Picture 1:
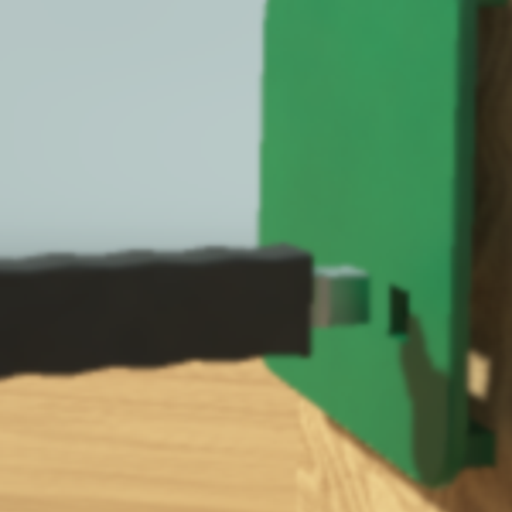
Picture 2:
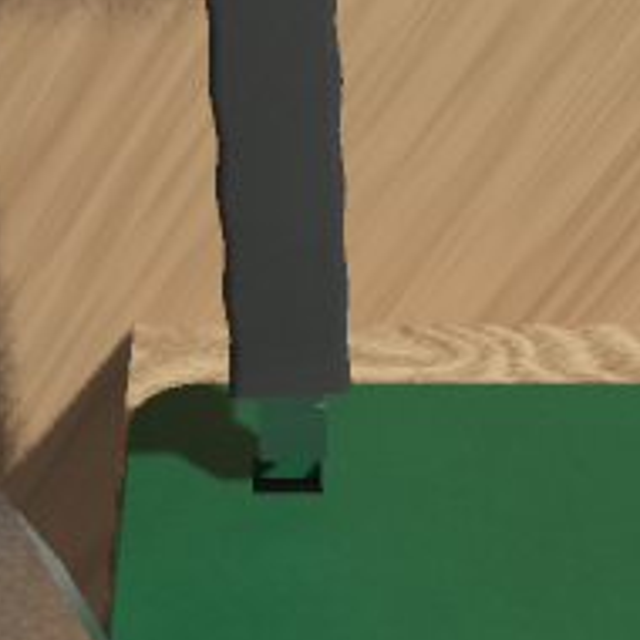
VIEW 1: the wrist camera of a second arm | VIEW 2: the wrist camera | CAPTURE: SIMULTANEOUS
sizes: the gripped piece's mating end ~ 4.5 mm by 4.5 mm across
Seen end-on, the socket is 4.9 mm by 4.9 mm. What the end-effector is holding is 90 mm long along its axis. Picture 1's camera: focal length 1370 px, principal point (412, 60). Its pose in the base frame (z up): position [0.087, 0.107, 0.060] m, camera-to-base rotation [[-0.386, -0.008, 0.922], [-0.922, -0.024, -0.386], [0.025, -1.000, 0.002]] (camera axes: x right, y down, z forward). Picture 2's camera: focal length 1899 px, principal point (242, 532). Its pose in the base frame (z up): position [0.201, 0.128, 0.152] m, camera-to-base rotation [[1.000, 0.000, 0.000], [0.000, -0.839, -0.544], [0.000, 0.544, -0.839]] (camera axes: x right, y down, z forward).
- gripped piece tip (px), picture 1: (360, 294)
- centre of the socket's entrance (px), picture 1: (398, 314)
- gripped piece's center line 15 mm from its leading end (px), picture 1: (202, 304)
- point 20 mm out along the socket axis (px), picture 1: (185, 325)
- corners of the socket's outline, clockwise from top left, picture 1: (389, 283), (409, 291), (408, 345), (388, 335)
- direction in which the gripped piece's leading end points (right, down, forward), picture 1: [0.90, 0.02, 0.44]
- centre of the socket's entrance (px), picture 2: (287, 475)
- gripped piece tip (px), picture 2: (293, 444)
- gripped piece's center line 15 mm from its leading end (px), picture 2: (283, 244)
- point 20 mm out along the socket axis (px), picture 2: (291, 213)
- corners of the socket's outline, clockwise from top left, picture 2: (252, 458), (320, 458), (323, 494), (253, 494)
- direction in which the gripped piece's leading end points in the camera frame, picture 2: [0.06, 0.84, 0.54]
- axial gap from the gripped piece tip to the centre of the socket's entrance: 3.7 mm
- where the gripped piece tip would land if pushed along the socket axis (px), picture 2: (292, 489)
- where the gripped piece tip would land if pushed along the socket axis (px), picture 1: (397, 293)

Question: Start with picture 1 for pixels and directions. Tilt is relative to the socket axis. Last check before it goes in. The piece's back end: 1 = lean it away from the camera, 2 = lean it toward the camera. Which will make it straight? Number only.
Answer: 1

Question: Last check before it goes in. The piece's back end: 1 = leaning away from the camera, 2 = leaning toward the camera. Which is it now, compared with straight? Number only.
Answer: 2

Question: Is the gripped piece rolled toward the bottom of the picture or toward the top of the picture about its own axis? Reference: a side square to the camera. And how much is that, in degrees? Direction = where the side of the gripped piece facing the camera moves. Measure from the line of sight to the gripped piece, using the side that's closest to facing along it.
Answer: Hard to tell from this view: probably between 3.0° down and 35.0° down. A closer look or another angle would help.
